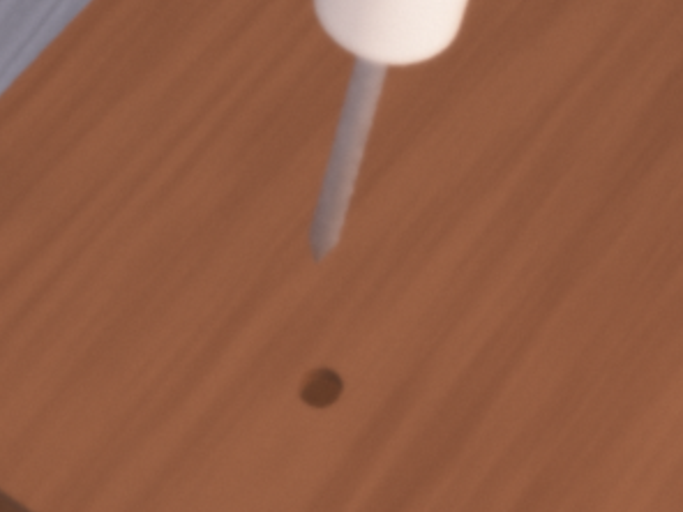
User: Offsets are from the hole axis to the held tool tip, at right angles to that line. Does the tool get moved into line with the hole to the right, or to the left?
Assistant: left
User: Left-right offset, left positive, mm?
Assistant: -1 mm
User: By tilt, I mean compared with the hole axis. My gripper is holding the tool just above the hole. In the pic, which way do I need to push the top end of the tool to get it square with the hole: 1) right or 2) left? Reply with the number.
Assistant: 2
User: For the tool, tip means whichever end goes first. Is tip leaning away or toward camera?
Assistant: toward
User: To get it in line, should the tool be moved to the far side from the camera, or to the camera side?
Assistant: To the camera side, 2 mm.
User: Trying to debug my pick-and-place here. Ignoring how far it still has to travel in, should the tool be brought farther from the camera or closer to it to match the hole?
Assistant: Closer
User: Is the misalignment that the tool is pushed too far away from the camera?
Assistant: Yes
